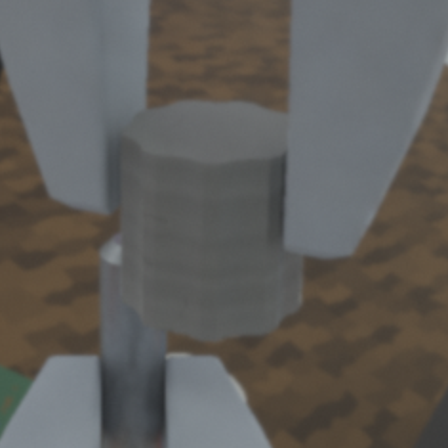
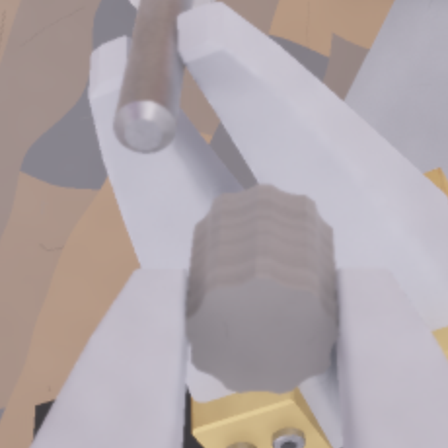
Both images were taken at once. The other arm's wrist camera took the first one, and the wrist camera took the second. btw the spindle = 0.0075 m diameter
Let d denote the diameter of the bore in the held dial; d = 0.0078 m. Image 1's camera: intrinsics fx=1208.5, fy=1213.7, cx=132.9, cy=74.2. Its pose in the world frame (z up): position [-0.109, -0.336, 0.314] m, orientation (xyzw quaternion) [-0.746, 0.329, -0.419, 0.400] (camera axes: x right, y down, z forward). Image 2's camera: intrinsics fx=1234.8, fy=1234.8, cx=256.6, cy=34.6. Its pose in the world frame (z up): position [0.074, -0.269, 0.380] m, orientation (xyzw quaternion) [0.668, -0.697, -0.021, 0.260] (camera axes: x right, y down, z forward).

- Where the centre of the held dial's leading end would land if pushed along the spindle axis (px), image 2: (263, 227)
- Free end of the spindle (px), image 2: (143, 134)
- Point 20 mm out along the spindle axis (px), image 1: (133, 64)
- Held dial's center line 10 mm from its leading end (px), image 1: (212, 200)
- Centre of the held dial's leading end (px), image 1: (210, 297)
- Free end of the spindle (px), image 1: (133, 239)
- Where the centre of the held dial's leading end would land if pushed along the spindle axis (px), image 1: (210, 319)
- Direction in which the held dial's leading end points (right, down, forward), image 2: [0.02, -0.49, 0.87]
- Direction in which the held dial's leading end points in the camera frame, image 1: [0.00, 0.96, 0.30]
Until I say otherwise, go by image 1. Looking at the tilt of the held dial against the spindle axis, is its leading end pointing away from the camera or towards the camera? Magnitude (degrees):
0.0°
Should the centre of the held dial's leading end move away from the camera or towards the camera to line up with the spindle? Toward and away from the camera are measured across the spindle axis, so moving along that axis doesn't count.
Away
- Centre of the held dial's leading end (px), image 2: (263, 239)
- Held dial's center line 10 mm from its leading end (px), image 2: (262, 295)
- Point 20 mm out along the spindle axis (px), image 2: (123, 243)
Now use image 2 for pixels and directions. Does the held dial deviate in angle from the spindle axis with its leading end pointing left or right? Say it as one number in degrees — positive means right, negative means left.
0.0
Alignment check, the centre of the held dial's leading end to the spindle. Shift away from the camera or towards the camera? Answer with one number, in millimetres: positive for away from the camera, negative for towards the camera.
-12.0
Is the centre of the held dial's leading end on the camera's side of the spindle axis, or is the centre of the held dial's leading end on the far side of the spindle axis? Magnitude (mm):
12.0 mm to the far side
